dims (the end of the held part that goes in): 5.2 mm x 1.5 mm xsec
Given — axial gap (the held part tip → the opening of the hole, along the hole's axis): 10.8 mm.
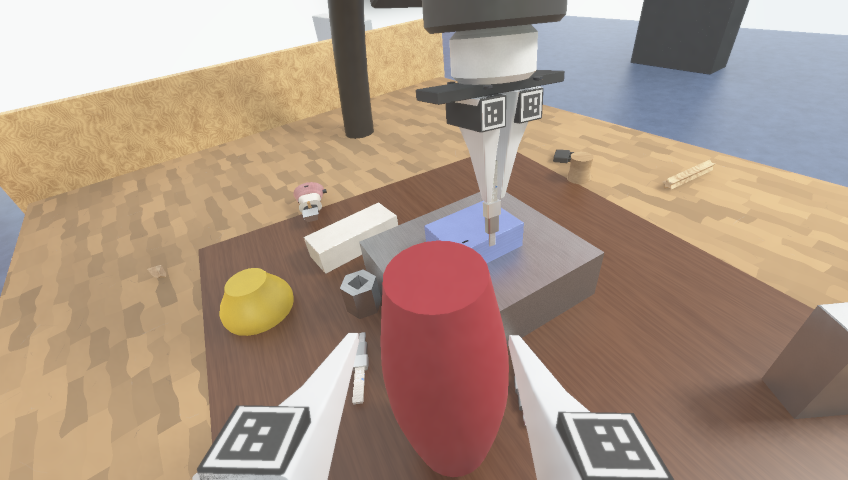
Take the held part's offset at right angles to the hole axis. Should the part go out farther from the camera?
Yes
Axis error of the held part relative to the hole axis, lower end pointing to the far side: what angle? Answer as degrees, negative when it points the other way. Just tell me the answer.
-9
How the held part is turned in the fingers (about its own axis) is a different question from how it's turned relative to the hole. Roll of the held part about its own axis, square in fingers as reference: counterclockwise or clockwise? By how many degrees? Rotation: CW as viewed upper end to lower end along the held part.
Hard to tell from this view: probably between 25° clockwise and 29° counterclockwise. I'd look again from closer, or from another side.
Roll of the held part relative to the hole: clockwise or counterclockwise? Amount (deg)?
Can't tell exactly from this view: somewhere between 22° clockwise and 32° counterclockwise. A closer look or another angle would help.
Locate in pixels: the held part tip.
(492, 245)
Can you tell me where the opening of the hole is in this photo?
(465, 241)
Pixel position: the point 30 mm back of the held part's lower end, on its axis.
(491, 205)
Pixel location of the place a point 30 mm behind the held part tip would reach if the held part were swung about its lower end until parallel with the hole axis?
(492, 209)
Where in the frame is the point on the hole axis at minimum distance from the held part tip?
(464, 230)
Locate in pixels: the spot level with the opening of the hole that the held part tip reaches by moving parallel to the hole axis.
(491, 257)
